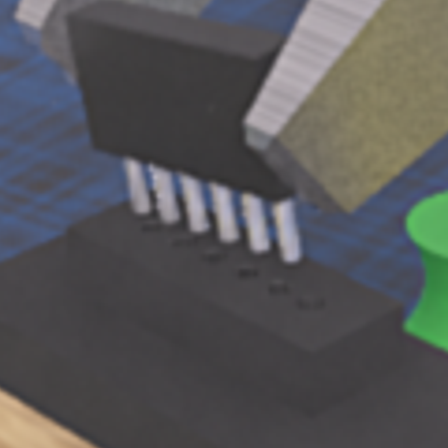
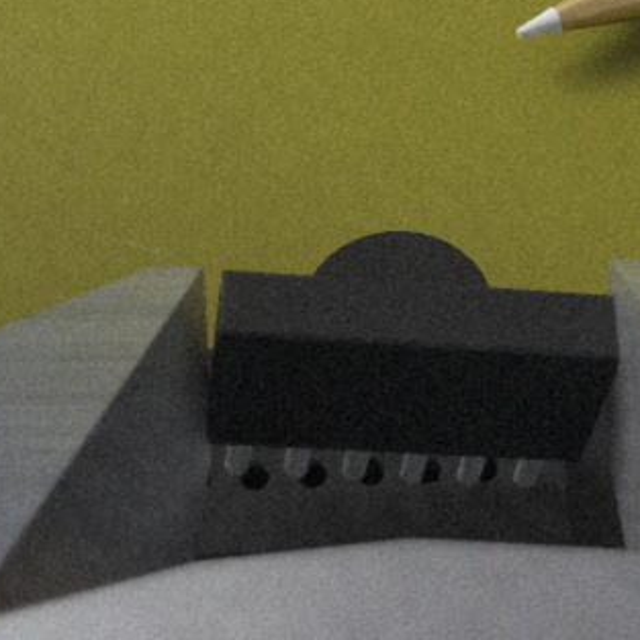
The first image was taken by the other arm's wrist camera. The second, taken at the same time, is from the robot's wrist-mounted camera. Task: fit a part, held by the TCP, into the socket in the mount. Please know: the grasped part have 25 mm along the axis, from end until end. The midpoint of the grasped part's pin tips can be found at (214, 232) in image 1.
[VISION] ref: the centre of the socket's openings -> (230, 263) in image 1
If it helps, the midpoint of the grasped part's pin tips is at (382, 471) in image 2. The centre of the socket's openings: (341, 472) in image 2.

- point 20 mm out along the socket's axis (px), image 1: (226, 99)
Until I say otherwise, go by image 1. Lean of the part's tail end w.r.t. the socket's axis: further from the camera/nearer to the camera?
further
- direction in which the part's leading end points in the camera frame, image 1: [0.16, 0.86, 0.48]
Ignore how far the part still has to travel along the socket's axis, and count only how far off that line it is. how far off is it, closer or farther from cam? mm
farther, 3.4 mm
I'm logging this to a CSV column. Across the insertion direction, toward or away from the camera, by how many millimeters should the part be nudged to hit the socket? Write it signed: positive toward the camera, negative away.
3.4
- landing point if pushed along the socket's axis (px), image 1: (215, 249)
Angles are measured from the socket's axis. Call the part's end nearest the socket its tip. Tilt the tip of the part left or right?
Left
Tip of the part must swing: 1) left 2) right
1
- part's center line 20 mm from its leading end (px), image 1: (183, 66)
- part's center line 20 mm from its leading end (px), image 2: (415, 345)
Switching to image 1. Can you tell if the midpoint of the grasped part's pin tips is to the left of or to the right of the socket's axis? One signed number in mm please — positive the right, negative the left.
-1.7
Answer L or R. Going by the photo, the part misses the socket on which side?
L
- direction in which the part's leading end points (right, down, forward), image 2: [-0.20, 0.63, 0.75]
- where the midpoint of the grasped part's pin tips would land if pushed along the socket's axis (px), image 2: (382, 482)
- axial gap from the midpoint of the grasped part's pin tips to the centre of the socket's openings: 2.1 mm
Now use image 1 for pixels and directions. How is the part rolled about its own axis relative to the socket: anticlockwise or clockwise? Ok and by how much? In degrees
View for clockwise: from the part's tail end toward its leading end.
clockwise, 1°
